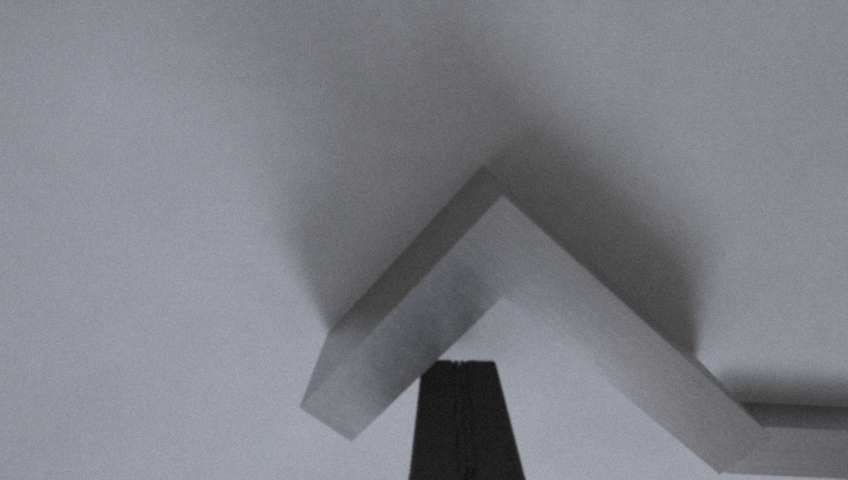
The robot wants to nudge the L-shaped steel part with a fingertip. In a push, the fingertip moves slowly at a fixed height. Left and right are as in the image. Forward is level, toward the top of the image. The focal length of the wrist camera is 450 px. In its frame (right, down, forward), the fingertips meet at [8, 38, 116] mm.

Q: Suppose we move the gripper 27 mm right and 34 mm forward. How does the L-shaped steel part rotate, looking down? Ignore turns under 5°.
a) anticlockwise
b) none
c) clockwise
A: b

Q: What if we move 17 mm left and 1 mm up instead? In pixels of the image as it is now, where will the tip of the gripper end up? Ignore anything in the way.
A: [390, 390]
